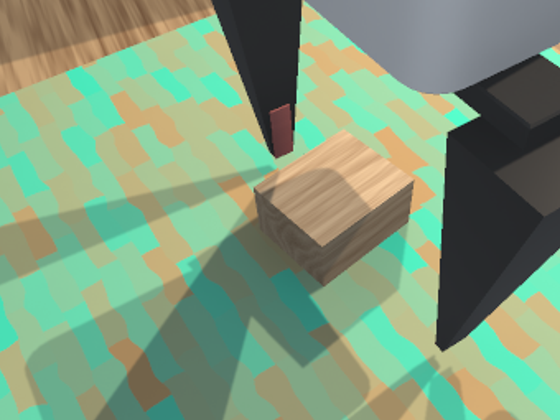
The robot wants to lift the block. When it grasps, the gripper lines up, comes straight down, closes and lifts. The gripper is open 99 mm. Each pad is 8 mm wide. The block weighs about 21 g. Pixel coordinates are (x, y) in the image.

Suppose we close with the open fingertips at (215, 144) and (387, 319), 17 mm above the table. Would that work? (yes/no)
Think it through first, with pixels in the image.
Way in: clear.
The fingers overlap it by 6 mm from their tips.
Width at the pads: 35 mm
Once gripped, the pads press on it head-on.
Weight: about 21 g
Center of mass: (334, 205), 20 mm horizontally from the middle of where it's gripped
The pads can hold that.
Answer: yes
